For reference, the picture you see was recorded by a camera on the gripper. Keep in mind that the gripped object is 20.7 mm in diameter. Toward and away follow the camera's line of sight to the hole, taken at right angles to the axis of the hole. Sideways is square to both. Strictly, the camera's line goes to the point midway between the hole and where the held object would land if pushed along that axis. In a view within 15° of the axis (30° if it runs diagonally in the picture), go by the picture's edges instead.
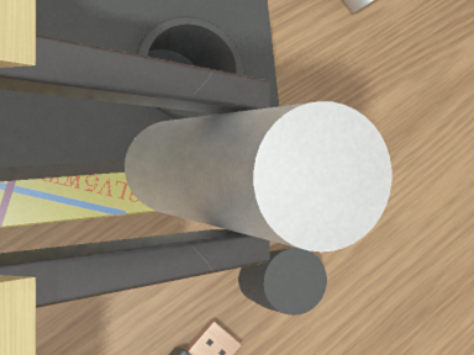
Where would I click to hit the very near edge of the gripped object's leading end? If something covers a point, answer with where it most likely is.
[132, 192]
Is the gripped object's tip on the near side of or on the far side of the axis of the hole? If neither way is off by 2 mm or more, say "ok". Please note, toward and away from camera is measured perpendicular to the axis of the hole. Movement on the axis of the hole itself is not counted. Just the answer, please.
Near side
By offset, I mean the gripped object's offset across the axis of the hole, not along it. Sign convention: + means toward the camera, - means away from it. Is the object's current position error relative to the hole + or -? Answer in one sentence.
The error is +.
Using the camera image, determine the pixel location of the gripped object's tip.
[174, 167]
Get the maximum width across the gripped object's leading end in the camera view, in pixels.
97 px
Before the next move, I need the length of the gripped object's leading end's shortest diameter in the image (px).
93 px
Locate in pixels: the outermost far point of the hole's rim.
[229, 48]
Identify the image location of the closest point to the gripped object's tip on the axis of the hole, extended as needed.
[206, 57]
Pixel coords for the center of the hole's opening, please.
[193, 67]
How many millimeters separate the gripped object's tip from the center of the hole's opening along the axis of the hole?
10.8 mm
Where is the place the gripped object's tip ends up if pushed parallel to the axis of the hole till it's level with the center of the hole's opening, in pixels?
[162, 171]
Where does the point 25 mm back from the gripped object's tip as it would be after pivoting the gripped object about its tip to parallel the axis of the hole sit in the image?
[207, 154]
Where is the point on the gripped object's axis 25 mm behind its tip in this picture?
[209, 169]
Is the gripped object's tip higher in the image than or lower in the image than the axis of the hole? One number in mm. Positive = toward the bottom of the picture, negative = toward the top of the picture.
17.4
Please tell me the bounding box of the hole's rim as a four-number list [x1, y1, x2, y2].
[146, 24, 236, 110]
